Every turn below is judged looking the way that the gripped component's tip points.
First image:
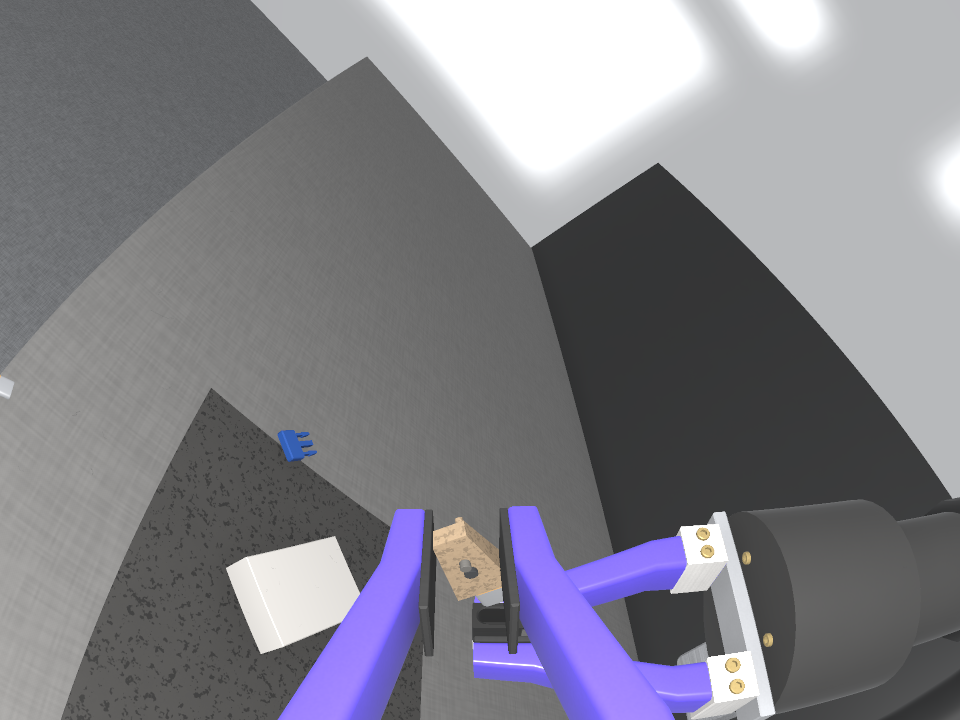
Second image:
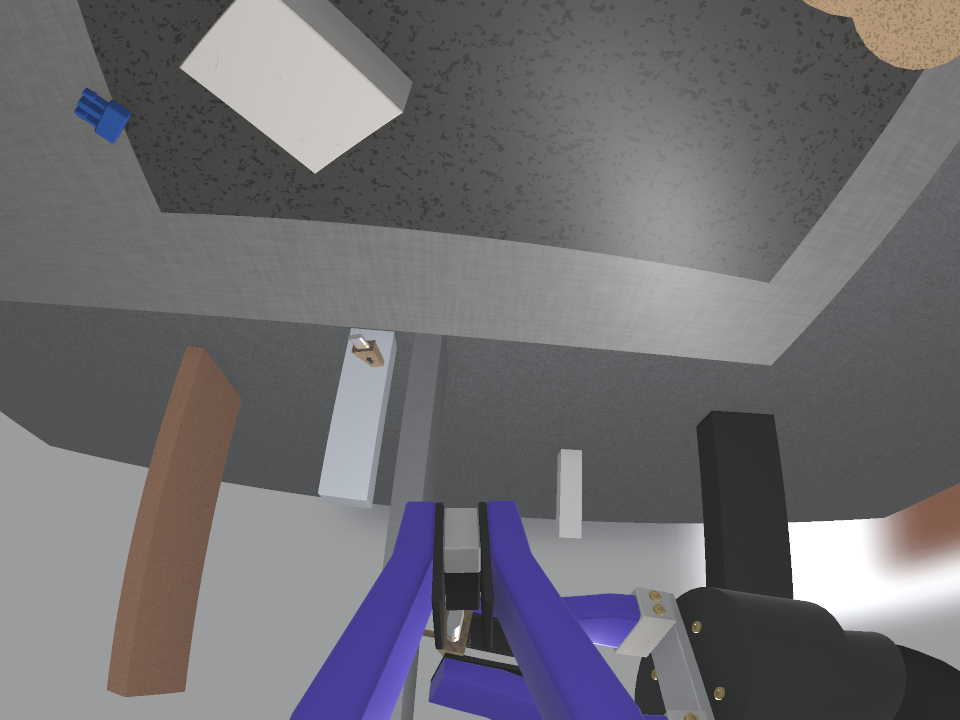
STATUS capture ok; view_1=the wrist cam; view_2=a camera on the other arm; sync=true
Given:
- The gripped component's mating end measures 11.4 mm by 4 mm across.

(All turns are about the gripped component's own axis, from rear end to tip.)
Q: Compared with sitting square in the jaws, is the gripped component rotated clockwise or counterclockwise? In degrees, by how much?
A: counterclockwise, 7 deg
